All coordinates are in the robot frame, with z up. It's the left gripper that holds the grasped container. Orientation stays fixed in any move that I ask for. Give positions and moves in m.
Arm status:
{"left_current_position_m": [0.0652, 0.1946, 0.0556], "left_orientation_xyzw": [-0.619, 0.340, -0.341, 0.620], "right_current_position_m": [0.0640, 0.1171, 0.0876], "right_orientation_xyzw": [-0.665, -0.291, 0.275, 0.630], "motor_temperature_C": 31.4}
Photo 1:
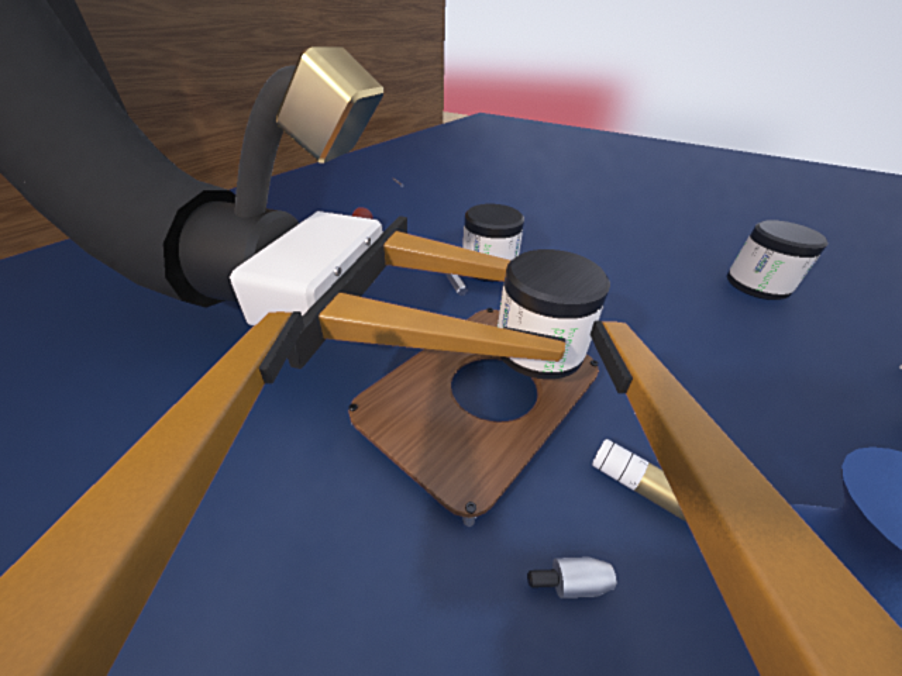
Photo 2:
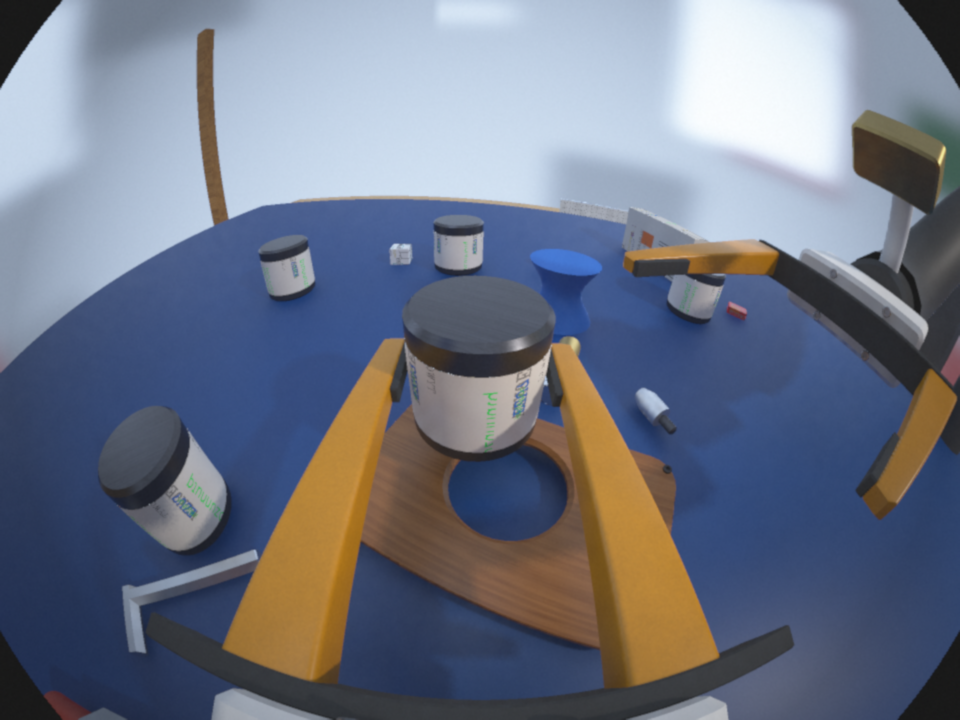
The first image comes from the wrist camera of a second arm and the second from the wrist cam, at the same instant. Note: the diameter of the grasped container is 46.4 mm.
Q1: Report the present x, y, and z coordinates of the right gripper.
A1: [0.0640, 0.1171, 0.0876]

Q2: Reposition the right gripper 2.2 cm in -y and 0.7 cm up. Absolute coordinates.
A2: [0.0640, 0.0951, 0.0946]

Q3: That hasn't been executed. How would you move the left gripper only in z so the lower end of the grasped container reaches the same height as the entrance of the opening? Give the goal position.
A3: [0.0652, 0.1946, 0.0378]
